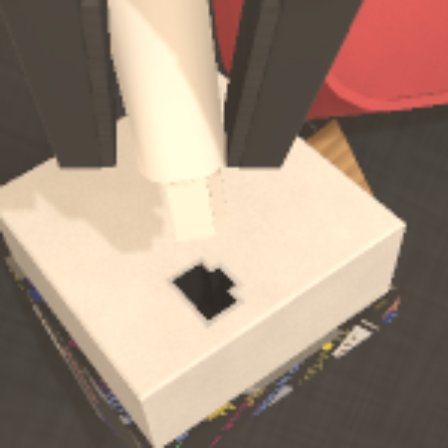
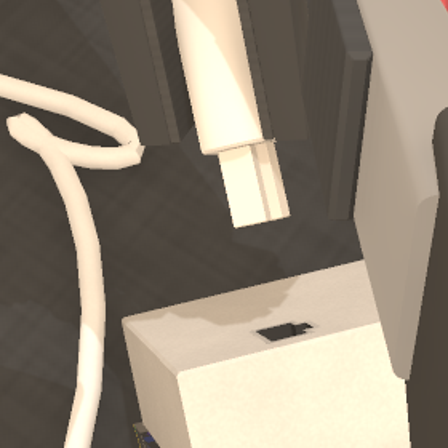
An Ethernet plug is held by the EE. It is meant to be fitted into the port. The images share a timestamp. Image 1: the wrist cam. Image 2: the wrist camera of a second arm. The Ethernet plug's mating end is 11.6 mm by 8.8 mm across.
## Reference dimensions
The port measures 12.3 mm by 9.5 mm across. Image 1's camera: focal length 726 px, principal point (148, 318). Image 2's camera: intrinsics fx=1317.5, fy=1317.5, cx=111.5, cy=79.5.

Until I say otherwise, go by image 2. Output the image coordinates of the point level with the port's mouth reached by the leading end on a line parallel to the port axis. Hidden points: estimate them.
(282, 330)
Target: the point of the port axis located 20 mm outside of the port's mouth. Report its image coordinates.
(259, 230)
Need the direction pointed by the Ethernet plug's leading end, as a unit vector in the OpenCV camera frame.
[0.21, 0.97, -0.12]
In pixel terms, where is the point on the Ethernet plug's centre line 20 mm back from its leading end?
(237, 122)
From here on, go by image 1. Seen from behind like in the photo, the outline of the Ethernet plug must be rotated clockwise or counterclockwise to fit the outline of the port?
counterclockwise
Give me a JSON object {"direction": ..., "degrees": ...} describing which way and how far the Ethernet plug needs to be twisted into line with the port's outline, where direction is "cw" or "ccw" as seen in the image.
{"direction": "ccw", "degrees": 32.1}
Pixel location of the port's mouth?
(204, 291)
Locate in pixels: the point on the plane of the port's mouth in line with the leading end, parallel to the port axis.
(203, 285)
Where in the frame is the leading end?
(195, 216)
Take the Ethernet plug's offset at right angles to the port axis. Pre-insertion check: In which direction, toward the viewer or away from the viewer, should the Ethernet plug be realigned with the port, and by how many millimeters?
Toward the viewer, 1.5 mm
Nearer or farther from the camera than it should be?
farther
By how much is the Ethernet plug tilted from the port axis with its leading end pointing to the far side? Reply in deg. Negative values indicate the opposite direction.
-6.8
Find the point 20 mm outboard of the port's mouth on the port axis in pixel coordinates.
(196, 227)
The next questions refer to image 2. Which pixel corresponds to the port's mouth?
(281, 332)
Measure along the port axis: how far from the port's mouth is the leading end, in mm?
21.3 mm
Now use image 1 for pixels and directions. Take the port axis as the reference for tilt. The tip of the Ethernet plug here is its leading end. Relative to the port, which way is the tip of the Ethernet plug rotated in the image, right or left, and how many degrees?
Right, 2.8 degrees
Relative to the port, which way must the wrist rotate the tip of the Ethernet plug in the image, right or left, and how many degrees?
Left, 2.8 degrees
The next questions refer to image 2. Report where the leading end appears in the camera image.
(259, 222)
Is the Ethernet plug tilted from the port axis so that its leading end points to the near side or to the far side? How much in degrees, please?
7.3° to the near side
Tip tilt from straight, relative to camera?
7.3° toward the camera.
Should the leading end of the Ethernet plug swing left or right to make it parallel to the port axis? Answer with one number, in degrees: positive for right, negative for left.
-0.6
